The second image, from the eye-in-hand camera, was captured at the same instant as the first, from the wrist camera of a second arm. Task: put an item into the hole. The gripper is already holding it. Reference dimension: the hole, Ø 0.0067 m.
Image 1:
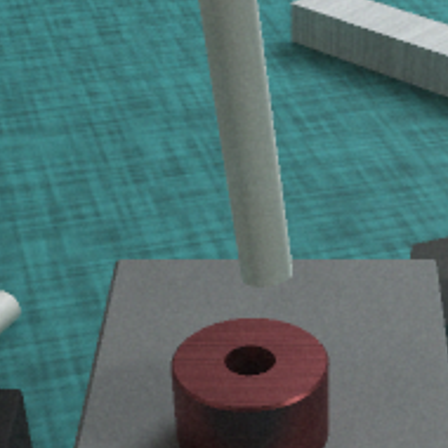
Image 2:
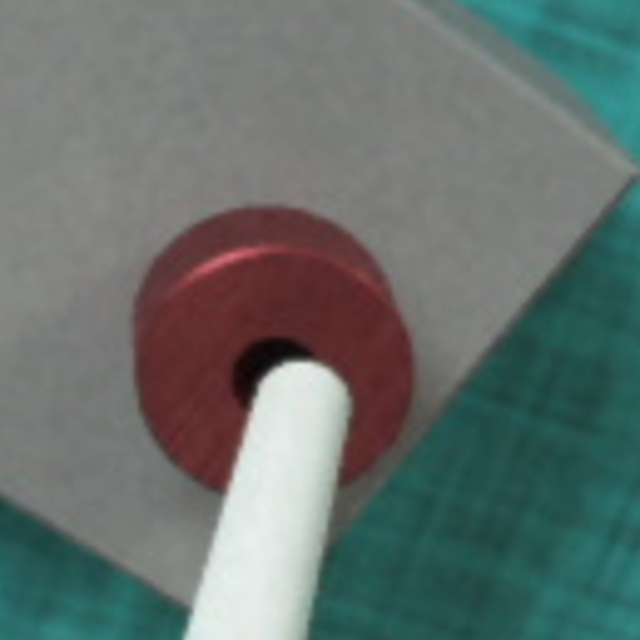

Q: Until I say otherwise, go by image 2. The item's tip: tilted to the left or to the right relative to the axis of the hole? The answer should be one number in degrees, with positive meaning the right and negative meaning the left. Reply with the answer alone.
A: 10

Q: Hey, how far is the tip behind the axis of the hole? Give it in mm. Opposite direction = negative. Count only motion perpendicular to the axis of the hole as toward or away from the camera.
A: -2.2

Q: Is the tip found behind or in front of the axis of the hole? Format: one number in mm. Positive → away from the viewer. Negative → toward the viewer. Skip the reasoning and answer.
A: -2.2

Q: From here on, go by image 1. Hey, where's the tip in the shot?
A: (267, 275)

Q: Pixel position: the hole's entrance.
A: (250, 360)

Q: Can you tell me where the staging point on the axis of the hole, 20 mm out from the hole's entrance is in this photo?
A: (244, 223)

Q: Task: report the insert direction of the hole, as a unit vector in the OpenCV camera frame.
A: [0.01, 0.75, 0.66]

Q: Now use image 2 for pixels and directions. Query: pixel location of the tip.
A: (303, 404)

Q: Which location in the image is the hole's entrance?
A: (275, 378)

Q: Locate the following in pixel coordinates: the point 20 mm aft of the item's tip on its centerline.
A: (274, 520)

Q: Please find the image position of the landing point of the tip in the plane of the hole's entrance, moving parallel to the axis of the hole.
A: (288, 347)

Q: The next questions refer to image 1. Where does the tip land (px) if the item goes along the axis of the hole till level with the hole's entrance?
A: (269, 357)
